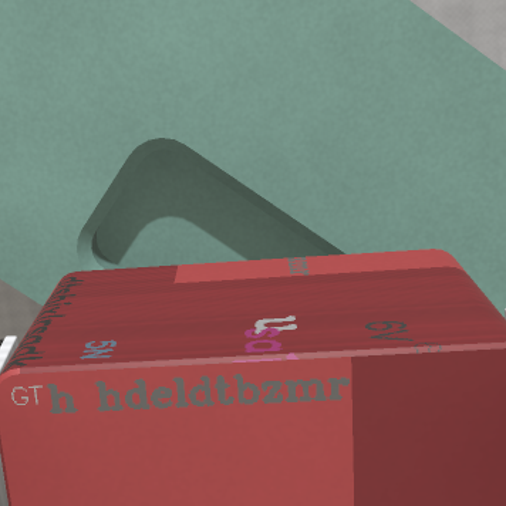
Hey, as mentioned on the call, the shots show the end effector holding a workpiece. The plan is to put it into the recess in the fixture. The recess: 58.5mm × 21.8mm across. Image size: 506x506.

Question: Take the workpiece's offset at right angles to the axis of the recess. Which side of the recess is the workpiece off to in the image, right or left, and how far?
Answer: Left, 2.8 mm
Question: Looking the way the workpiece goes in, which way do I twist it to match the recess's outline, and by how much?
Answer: Clockwise, 38°
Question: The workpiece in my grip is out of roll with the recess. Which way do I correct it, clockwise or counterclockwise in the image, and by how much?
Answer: Clockwise, by 38°.
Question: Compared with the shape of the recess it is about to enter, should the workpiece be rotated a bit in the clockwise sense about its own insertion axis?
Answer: Yes
